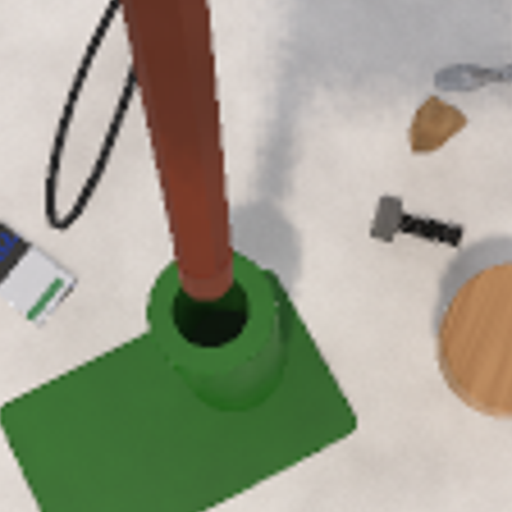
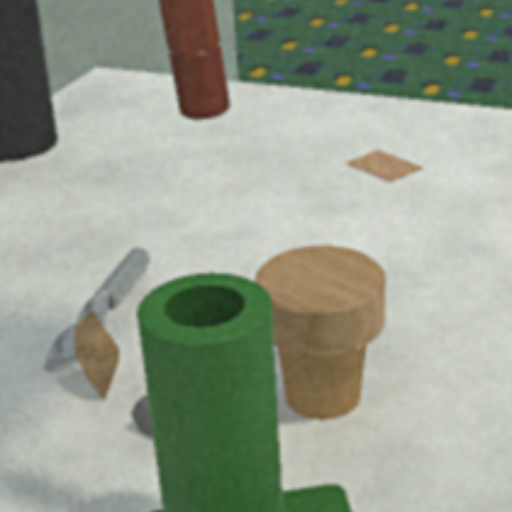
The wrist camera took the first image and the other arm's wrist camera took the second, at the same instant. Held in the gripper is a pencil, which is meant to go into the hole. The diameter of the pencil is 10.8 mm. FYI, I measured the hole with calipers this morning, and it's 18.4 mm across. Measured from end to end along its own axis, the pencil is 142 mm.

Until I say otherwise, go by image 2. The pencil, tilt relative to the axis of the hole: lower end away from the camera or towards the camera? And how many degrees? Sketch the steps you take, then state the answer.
If it were straight, the pencil would be seen about 69° from end-on
It's seen about 74° from end-on
Its top leans 74 - 69 = 5° away from the camera, so its lower end points towards the camera
Answer: towards, 5 deg

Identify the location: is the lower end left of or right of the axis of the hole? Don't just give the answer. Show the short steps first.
Lower end at (206, 113), hole at (204, 305)
Gap along the axis ≈ 45.4 mm
Pushed straight in, it lands at (221, 299)
Its miss has a component of 17.1 px right
Scale that way ≈ 4.41 px/mm
Offset = 17.1 / 4.41 = 3.9 mm
Answer: right

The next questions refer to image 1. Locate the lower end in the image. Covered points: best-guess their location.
(206, 276)

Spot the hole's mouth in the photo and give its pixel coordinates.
(210, 309)

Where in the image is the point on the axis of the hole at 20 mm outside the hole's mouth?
(202, 291)

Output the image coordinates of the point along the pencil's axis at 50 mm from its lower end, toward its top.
(189, 165)

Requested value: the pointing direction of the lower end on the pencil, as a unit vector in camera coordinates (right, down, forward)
[0.13, 0.50, 0.86]

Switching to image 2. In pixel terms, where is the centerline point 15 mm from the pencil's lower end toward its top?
(193, 42)

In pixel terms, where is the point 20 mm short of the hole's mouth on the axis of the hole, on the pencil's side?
(197, 227)

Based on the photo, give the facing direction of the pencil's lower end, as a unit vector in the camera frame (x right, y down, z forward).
[0.11, 0.89, 0.43]

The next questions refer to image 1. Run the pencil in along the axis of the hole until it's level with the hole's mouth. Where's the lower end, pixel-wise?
(225, 320)
